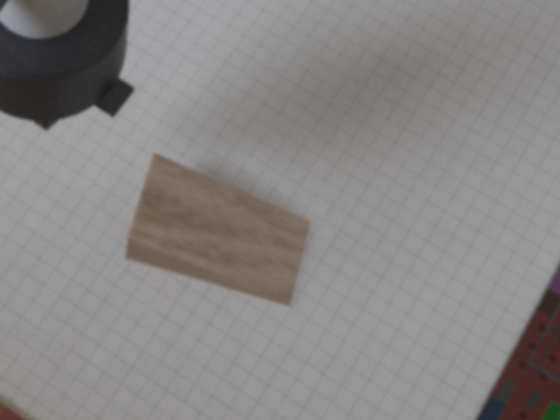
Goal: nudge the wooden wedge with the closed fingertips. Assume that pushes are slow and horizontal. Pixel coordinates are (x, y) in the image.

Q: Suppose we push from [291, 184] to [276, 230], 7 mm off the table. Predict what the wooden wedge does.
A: It slides, and turns clockwise by about 15° (seen from above).

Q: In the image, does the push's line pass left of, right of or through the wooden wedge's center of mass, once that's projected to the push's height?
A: Right of it

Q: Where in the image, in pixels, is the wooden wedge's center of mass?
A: [196, 226]
